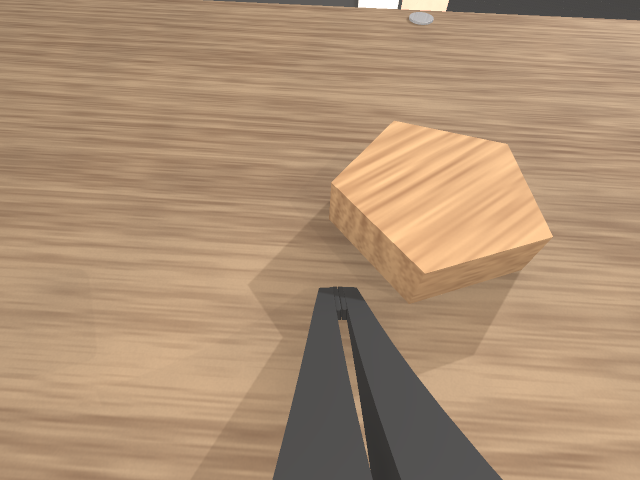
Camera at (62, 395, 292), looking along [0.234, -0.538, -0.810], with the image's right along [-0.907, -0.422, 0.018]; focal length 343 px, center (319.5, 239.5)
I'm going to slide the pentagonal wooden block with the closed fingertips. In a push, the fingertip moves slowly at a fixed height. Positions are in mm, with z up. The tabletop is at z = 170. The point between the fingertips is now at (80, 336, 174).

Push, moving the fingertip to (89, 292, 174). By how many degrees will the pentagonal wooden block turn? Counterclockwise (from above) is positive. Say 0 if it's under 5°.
-23

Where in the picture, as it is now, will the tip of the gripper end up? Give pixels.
(355, 205)

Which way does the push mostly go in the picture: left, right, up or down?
up

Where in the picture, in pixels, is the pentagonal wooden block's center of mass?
(432, 203)
